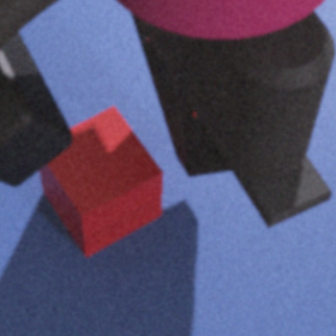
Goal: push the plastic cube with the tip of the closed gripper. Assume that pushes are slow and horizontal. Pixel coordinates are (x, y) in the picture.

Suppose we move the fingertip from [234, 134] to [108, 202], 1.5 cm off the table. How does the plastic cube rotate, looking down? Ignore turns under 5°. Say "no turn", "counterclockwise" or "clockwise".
clockwise
